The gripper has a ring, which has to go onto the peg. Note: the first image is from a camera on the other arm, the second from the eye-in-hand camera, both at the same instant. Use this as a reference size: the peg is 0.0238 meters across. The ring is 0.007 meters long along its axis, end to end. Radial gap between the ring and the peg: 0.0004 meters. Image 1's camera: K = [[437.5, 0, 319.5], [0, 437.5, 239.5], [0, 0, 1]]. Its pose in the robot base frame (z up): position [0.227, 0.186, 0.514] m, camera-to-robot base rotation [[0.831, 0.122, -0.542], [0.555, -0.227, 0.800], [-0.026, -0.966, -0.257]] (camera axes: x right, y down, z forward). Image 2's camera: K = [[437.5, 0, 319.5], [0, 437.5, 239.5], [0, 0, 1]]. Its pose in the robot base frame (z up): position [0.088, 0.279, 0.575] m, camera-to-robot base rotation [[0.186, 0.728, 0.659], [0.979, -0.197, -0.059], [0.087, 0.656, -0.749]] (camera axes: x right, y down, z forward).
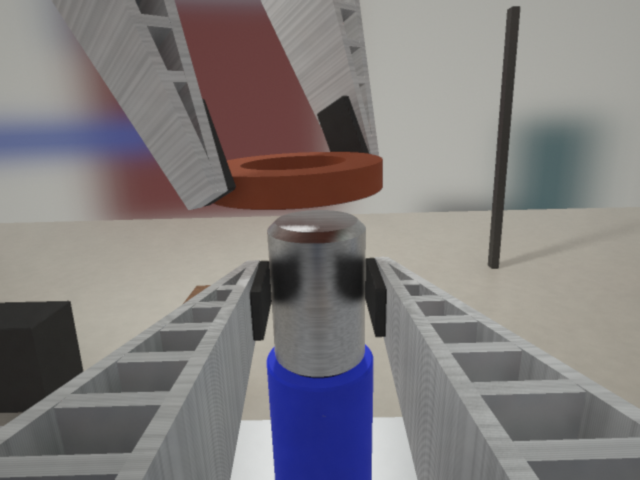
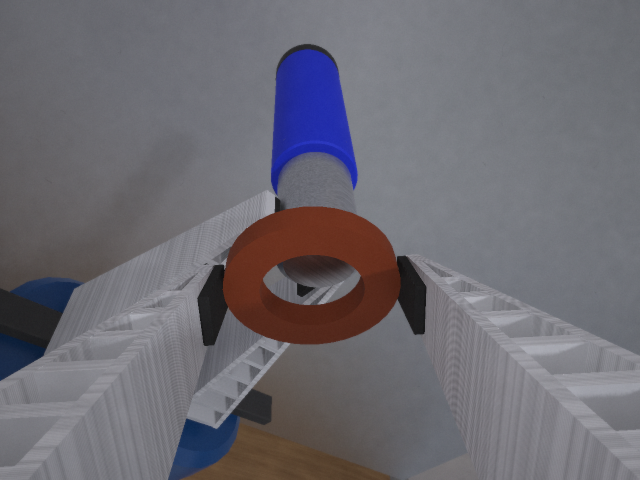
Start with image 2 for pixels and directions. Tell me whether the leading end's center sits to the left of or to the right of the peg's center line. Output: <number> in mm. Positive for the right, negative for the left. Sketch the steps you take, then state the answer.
Leading end at (311, 272), peg at (320, 263)
Gap along the axis ≈ 7.2 mm
Pushed straight on, it lands at (310, 251)
Its miss has a component of 8.8 px to the left
Scale that way ≈ 3.83 px/mm
Offset = 8.8 / 3.83 = 2.3 mm
Answer: -2.3
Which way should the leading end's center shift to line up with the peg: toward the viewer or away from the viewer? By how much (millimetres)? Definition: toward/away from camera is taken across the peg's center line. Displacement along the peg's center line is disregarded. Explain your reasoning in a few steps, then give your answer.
Image 2: leading end at (311, 272), peg at (320, 263)
Image 1: leading end at (295, 189), peg at (316, 220)
Let g be the gap along the axis, d the offset away from image 2's camera, and s the offset to the right in image 2
s ≈ -2.3 mm
In image 2 it looks 2.2 mm out along the axis: 0.73 g + 0.69 d + 0.01 s = 2.2
In image 1 it looks 7.3 mm out along the axis: 0.96 g - 0.18 d + 0.19 s = 7.3
Solving: g = 7.2 mm, d = -4.4 mm
Answer: away, 4.4 mm
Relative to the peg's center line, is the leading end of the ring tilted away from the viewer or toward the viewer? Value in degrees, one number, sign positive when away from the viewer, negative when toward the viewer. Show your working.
Leading end at (311, 272)
10 mm back along its center line: (312, 304)
If it were straight, that would be at (313, 305)
The difference has a component of 0.8 px toward the viewer
At about 2.72 px/mm, that's 0.8 / 2.72 = 0.3 mm
Its back end leans asin(0.3 / 10) = 2° that way, so its leading end points away from the viewer
Answer: +2
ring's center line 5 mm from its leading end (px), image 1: (293, 168)
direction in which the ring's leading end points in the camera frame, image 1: [0.05, 0.95, 0.30]
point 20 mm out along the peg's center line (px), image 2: (324, 325)
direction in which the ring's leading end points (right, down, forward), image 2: [-0.04, -0.67, 0.74]
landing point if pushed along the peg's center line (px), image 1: (296, 219)
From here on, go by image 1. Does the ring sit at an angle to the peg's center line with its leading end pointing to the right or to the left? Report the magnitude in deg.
right, 2°
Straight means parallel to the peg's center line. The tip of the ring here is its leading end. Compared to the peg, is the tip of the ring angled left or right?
Right.
